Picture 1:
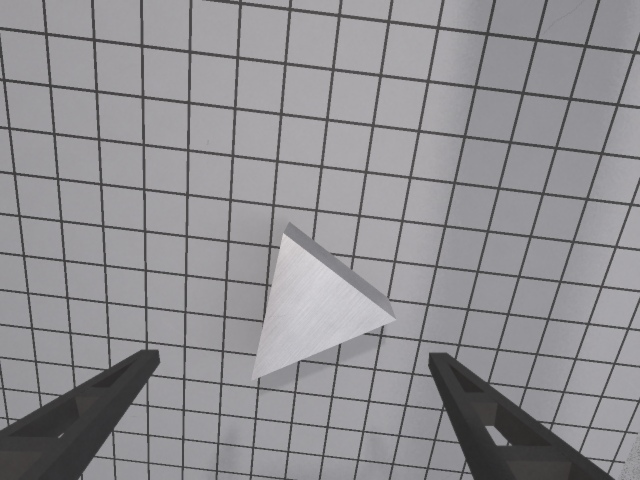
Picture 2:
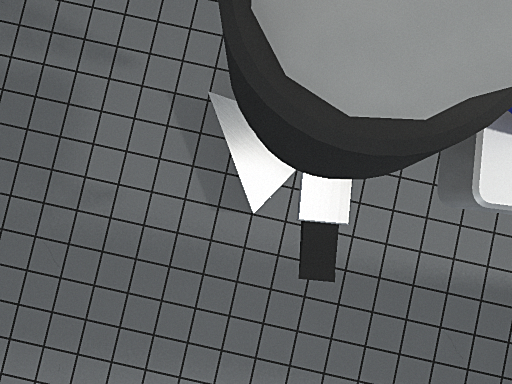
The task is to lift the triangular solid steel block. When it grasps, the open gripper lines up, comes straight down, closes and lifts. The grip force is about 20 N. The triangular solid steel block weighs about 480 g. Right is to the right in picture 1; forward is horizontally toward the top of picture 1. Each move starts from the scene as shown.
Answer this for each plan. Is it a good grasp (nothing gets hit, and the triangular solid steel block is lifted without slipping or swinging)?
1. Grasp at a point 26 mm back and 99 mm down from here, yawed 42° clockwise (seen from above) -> No
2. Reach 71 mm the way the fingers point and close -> No
